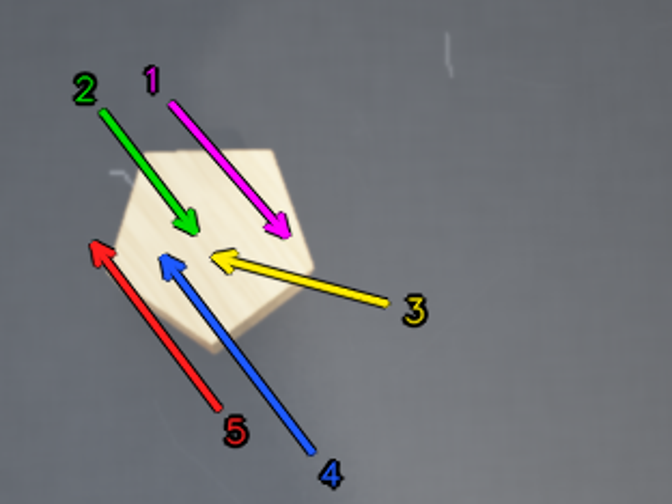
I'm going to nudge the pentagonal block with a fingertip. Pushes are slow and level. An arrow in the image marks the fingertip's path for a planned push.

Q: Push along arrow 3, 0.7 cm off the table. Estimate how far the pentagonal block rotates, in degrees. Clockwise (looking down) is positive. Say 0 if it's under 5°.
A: 0
